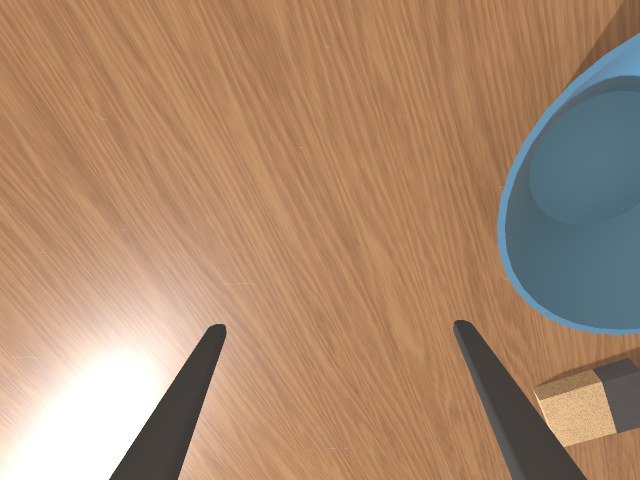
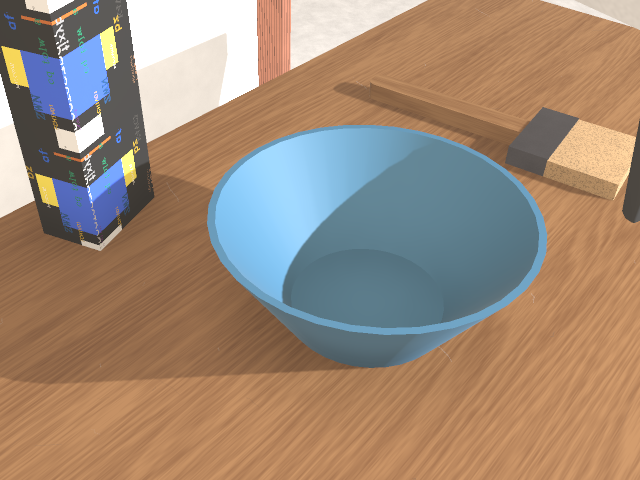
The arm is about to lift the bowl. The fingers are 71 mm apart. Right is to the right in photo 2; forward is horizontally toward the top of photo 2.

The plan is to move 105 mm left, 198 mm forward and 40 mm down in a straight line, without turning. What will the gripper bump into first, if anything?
Nothing
